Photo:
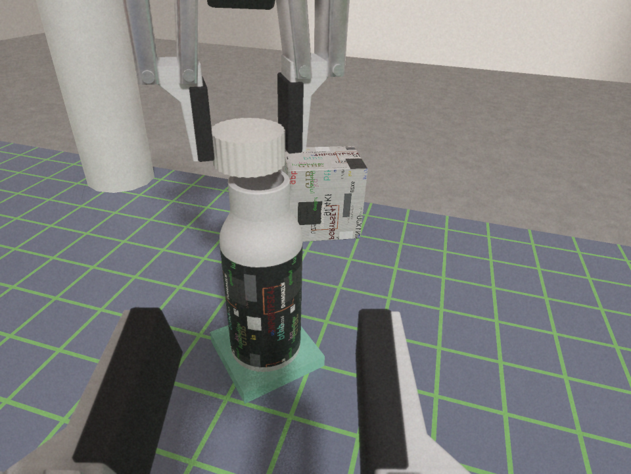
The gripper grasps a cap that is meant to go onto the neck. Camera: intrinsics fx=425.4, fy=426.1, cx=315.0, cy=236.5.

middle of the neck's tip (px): [258, 178]
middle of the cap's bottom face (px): [249, 162]
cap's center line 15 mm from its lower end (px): [247, 131]
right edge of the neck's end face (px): [288, 178]
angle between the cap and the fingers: 0°
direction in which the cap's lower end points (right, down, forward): [-0.03, 0.83, 0.55]
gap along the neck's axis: 7 mm
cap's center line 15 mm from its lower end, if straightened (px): [247, 131]
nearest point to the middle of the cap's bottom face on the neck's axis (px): [258, 165]
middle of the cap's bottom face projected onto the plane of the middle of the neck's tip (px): [250, 175]
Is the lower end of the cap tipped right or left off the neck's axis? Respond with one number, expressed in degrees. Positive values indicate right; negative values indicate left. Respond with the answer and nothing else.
0
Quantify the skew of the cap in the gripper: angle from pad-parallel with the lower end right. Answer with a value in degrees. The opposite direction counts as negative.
0
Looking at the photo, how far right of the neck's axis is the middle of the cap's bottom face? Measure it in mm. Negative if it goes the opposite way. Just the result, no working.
-4
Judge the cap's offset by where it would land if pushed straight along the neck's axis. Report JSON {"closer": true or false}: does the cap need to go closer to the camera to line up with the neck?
{"closer": true}
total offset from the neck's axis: 6 mm
